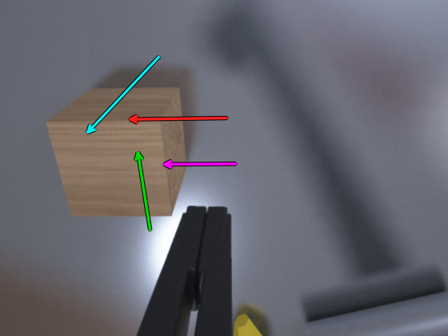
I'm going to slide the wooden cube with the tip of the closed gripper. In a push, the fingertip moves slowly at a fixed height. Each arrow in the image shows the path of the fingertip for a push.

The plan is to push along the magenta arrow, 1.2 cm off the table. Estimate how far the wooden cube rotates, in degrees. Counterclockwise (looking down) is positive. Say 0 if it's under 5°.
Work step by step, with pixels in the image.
The push goes from [235, 163] to [164, 164].
In the image, it goes mostly left.
The center of mass is at [128, 148]. Projected to the push's height, it's at [134, 138].
The push's line passes below the center of mass.
Pushing left, below the center of mass, turns it clockwise.
Answer: -15
